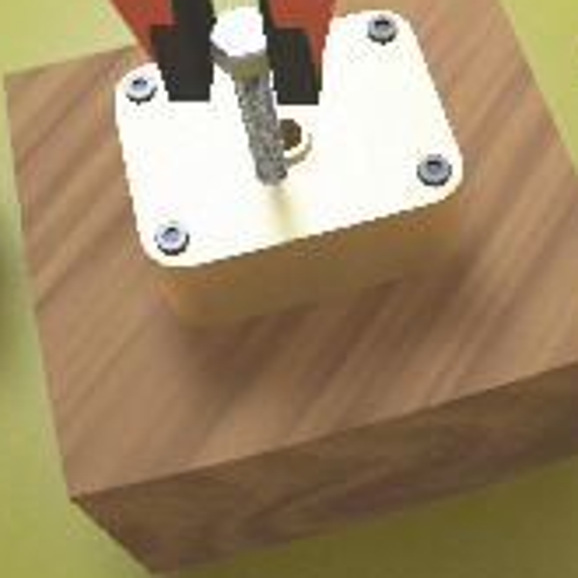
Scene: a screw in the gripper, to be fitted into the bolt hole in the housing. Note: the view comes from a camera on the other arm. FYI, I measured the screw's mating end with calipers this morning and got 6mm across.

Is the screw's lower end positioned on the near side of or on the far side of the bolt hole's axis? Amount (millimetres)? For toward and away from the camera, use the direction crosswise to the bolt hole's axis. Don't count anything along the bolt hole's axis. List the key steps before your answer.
Tip at (271, 172), bolt hole at (282, 134)
Gap along the axis ≈ 0.2 mm
Pushed straight in, it lands at (271, 172)
Its miss has a component of 35.4 px to the near side
Scale that way ≈ 4.85 px/mm
Offset = 35.4 / 4.85 = 7.3 mm
Final answer: Near side, 7.3 mm
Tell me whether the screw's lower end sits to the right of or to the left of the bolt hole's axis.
Left
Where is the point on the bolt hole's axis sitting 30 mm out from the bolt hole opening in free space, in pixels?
(263, 36)
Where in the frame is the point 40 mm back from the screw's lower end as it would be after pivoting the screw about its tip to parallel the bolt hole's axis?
(243, 38)
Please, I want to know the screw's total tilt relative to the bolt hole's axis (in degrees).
0°
